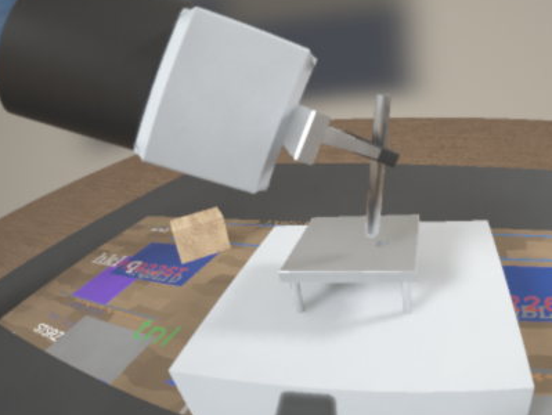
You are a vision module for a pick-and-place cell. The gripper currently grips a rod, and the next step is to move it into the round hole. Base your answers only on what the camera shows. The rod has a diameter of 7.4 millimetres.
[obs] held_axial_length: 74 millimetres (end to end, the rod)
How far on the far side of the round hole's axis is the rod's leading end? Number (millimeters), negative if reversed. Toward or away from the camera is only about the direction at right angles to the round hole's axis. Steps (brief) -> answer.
Tip at (371, 237), round hole at (381, 243)
Gap along the axis ≈ 8.4 mm
Pushed straight in, it lands at (372, 251)
Its miss has a component of 6.7 px nearer to the camera
Scale that way ≈ 0.84 px/mm
Offset = 6.7 / 0.84 = 8.0 mm
Final answer: -8.0
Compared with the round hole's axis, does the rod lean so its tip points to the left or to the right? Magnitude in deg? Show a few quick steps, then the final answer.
Tip at (371, 237)
50 mm back along its center line: (379, 143)
If it were straight, that would be at (362, 144)
The difference has a component of 16.6 px to the right
At about 2.05 px/mm, that's 16.6 / 2.05 = 8.1 mm
Its top leans asin(8.1 / 50) = 9° that way, so its tip points to the left
Final answer: Left, 9°
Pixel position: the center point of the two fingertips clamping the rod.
(387, 156)
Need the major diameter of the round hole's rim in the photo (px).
15 px
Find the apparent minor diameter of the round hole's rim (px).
7 px
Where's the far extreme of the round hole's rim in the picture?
(380, 240)
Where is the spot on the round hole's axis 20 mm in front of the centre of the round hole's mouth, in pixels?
(378, 210)
